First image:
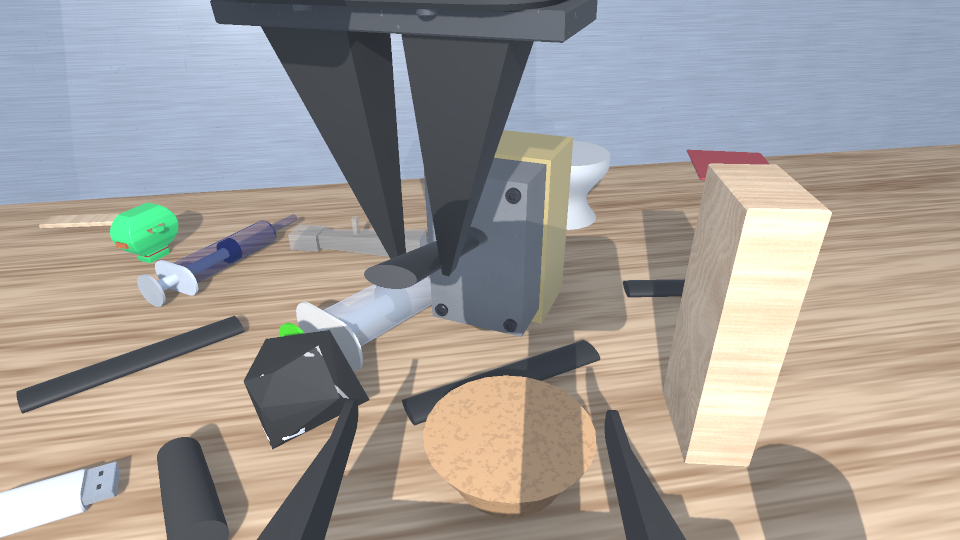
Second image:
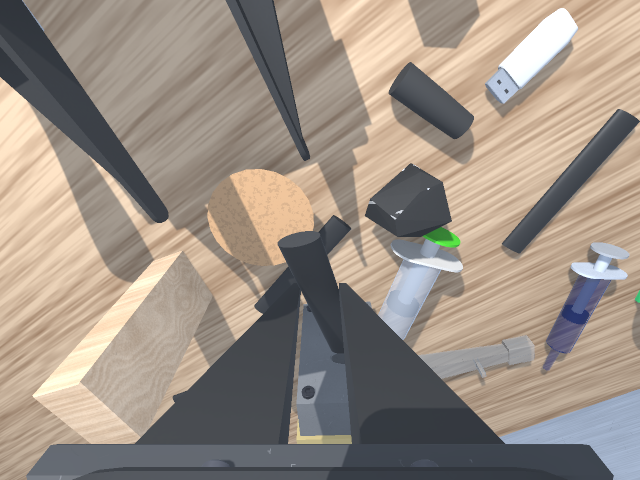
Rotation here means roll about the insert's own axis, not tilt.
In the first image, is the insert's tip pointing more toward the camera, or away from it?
away
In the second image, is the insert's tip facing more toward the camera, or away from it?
away
